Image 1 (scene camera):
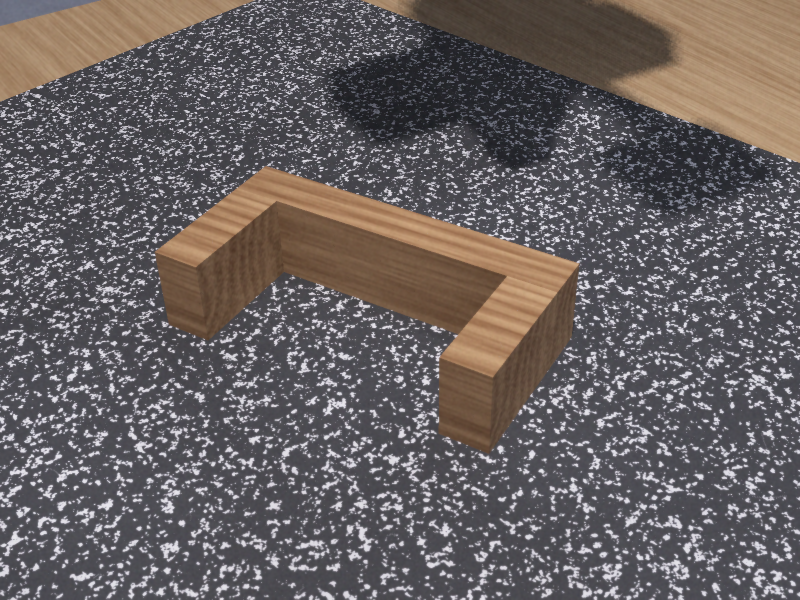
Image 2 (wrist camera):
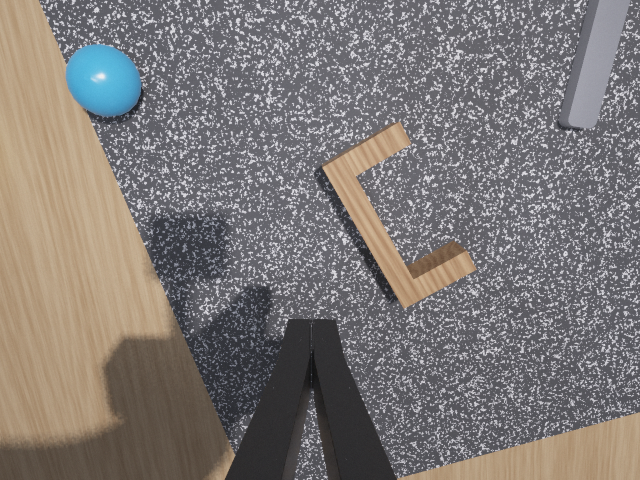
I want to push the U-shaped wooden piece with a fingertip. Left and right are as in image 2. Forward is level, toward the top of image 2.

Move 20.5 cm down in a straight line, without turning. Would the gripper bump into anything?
Yes.
